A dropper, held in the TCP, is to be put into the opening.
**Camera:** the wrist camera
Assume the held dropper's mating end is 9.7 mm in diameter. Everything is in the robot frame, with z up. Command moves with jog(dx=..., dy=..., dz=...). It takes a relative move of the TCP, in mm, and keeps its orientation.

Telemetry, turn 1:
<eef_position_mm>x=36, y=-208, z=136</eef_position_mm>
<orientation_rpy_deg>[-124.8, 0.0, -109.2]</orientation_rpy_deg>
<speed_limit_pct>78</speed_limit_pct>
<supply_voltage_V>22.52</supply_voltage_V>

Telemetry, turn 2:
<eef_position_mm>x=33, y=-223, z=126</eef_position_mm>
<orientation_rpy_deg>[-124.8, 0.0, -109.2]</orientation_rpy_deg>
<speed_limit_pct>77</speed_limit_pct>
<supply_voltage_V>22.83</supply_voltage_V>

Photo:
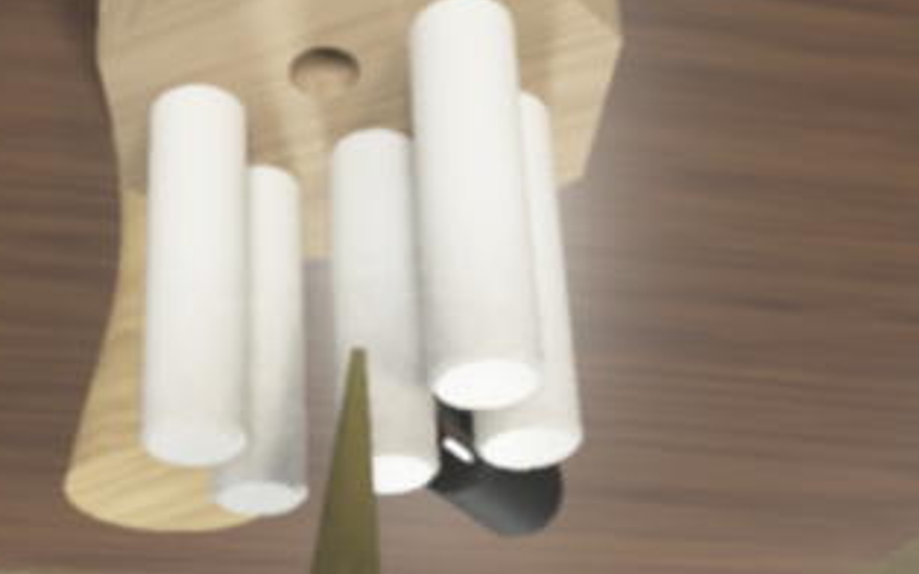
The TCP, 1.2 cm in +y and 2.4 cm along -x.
jog(dx=-24, dy=12, dz=0)
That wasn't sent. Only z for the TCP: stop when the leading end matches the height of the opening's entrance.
jog(dx=0, dy=0, dz=-45)
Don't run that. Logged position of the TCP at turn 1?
x=36, y=-208, z=136
